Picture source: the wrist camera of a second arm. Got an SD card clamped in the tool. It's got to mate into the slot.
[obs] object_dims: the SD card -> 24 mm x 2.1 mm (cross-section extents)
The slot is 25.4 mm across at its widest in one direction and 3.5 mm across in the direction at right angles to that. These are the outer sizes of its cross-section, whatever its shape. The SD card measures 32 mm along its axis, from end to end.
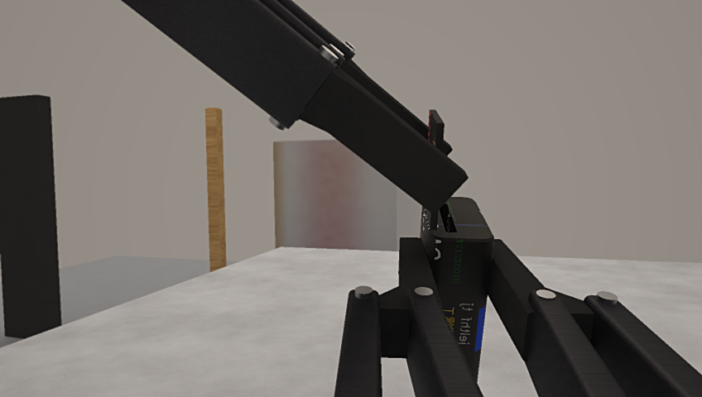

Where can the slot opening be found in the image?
[446, 216]
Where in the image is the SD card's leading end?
[429, 215]
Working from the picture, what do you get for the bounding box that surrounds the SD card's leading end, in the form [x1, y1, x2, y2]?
[423, 202, 436, 230]
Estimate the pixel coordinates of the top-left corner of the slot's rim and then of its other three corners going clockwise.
[437, 203], [447, 203], [457, 232], [445, 232]
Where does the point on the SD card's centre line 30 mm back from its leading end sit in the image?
[435, 122]
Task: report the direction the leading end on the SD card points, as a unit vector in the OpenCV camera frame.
[0.00, 0.94, 0.34]
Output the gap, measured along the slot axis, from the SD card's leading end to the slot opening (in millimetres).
2.7 mm
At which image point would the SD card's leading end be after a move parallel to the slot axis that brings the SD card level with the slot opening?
[429, 223]
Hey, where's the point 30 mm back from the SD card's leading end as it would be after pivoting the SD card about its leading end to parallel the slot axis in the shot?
[435, 122]
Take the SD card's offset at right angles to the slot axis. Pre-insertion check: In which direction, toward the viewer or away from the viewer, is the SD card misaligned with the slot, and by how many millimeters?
Toward the viewer, 6.6 mm
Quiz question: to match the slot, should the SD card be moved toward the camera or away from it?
Away from it
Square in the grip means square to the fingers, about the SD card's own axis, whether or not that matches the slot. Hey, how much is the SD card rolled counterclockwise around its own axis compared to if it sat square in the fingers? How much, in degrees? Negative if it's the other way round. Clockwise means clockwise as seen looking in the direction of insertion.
0
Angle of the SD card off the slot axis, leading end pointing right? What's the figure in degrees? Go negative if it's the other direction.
0
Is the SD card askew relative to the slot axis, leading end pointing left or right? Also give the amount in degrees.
0°
